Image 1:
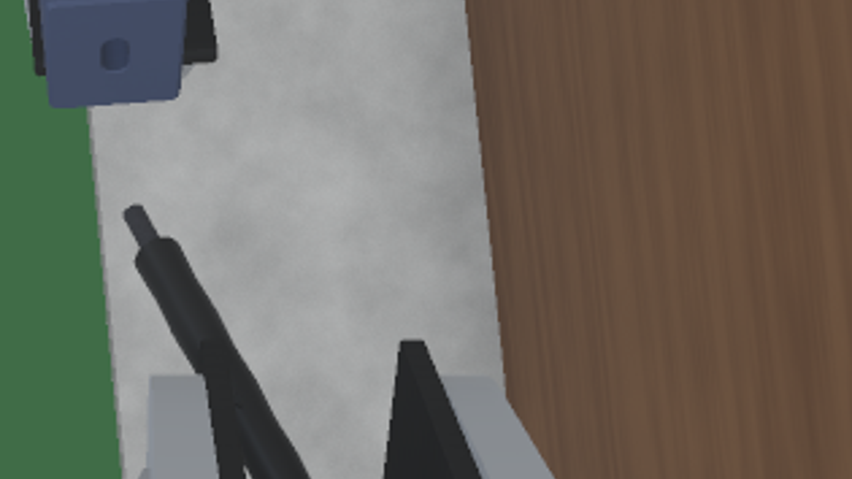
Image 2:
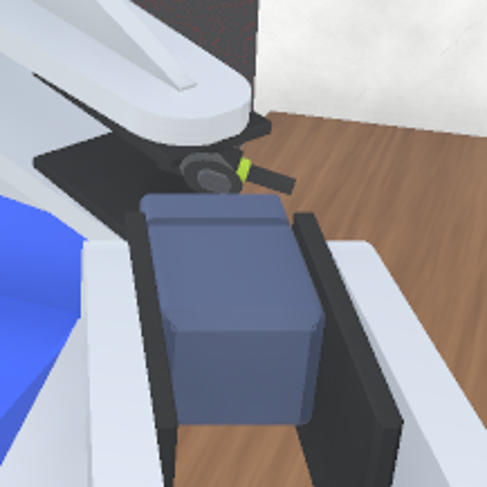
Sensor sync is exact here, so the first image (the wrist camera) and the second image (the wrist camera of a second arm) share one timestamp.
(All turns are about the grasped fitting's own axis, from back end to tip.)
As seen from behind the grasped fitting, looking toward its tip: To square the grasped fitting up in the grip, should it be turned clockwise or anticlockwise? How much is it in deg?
clockwise, 16°

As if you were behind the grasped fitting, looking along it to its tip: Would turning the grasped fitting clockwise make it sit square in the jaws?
yes

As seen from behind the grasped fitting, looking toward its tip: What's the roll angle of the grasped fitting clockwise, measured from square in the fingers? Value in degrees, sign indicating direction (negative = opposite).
-16

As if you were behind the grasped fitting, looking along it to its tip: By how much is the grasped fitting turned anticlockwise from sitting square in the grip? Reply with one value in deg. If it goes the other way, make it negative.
+16

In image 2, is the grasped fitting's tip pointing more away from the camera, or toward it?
toward
